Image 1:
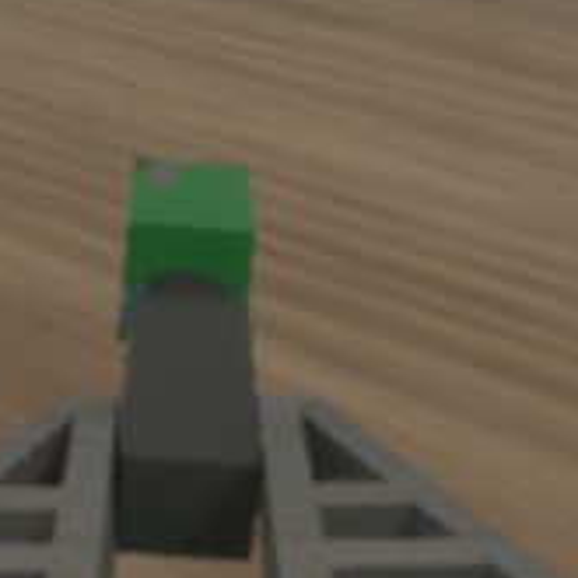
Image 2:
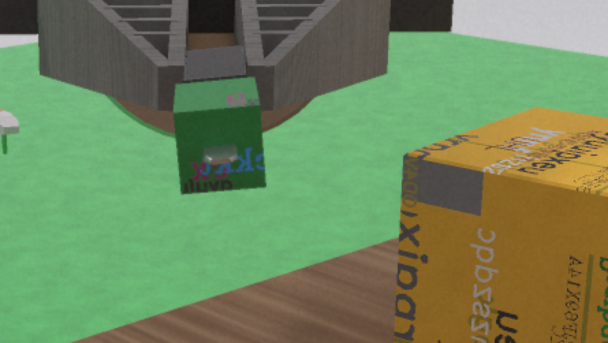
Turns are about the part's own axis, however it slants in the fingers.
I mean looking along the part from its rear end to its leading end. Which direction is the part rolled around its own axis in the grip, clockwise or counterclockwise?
clockwise
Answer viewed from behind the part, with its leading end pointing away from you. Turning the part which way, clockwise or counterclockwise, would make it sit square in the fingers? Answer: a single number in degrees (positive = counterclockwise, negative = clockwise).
5
